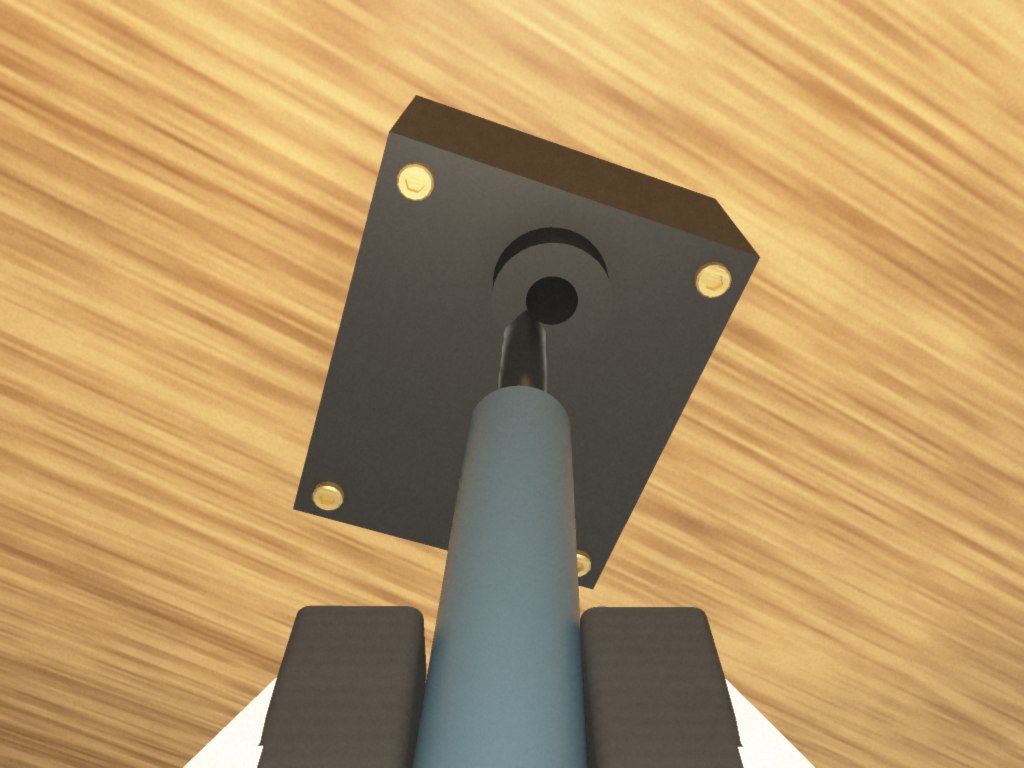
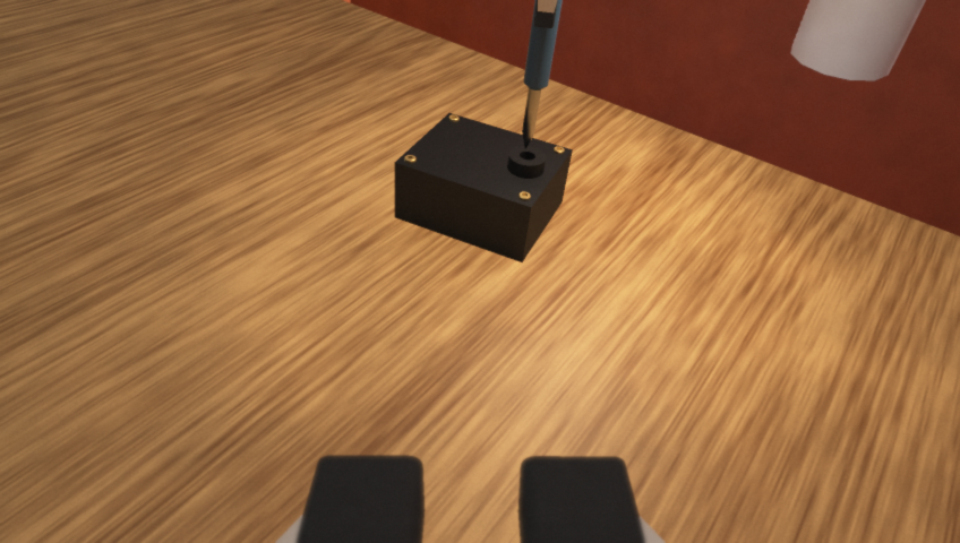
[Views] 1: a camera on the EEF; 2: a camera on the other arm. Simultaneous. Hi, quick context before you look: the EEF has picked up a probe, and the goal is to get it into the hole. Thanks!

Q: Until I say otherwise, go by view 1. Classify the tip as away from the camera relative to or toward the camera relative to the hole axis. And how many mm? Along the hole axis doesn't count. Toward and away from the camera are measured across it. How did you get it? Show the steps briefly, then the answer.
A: View 1: tip at (526, 312), hole at (551, 300)
View 2: tip at (525, 148), hole at (527, 155)
Let g be the gap along the axis, d the offset away from view 1's camera, and s the offset to the right in view 1
s ≈ -3.8 mm
In view 1 it looks 1.4 mm out along the axis: 0.38 g + 0.92 d + 0.04 s = 1.4
In view 2 it looks 3.2 mm out along the axis: 0.86 g - 0.04 d - 0.51 s = 3.2
Solving: g = 1.5 mm, d = 1.1 mm
So: away, 1.1 mm
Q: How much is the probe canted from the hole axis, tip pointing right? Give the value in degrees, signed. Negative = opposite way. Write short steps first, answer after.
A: Tip at (526, 312)
50 mm back along its center line: (514, 524)
If it were straight, that would be at (527, 527)
The difference has a component of 13.3 px left
At about 10.87 px/mm, that's 13.3 / 10.87 = 1.2 mm
Its rear end leans asin(1.2 / 50) = 1° that way, so its tip points right
So: 1
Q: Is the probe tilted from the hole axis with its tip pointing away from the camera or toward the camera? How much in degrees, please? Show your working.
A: If it were straight, the probe would be seen about 23° from end-on
It's seen about 23° from end-on
Its rear end leans 23 - 23 = 0°
So: 0 deg
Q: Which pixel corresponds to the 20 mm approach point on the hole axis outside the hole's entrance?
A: (556, 361)
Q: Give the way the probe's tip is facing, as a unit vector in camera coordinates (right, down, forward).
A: [0.04, -0.47, 0.88]
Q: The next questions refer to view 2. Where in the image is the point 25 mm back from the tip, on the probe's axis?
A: (533, 100)
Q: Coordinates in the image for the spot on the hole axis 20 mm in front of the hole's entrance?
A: (533, 117)
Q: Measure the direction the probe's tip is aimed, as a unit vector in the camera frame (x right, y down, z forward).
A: [-0.09, 0.77, 0.64]
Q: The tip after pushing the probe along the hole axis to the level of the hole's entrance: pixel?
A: (525, 151)
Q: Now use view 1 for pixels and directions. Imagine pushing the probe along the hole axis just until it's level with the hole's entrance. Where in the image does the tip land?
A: (526, 308)
